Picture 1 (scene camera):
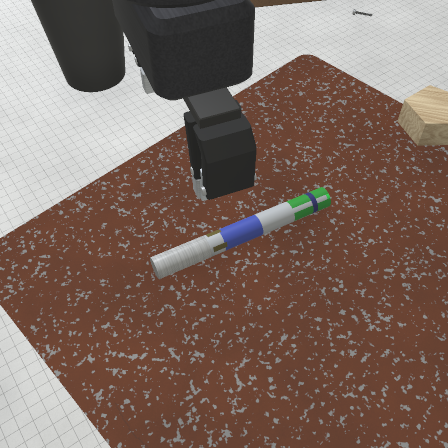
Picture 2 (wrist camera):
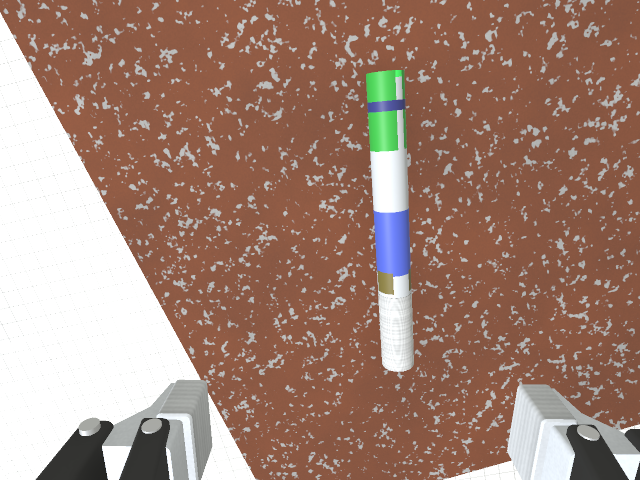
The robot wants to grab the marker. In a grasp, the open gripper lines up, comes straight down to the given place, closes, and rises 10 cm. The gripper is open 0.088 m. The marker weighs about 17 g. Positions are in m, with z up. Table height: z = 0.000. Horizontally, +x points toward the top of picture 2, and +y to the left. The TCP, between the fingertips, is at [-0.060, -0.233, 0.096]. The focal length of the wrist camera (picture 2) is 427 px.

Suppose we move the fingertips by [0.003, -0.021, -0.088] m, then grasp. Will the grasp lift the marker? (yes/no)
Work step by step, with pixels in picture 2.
Open fingertips: [299, 286] and [480, 288]
Their height above the table: 0.007 m
Way in: clear.
The fingers overlap it by 0.009 m from their tips.
Width at the pads: 0.016 m
Once gripped, the pads press on it head-on.
Weight: about 17 g
Center of mass: [392, 233], 0.028 m horizontally from the middle of where it's gripped
The pads can hold that.
Answer: yes

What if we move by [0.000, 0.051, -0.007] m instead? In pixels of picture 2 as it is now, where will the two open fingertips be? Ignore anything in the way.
[53, 396] and [334, 400]

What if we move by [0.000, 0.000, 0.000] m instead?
[211, 414] and [512, 419]

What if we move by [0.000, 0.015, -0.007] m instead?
[167, 398] and [451, 402]

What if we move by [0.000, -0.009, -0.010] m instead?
[246, 393] and [527, 397]

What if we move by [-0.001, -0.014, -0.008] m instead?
[261, 401] and [545, 405]

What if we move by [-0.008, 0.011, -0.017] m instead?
[193, 399] and [454, 403]

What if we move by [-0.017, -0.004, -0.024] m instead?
[242, 407] and [488, 410]

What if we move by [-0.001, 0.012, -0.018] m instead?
[189, 379] and [451, 383]
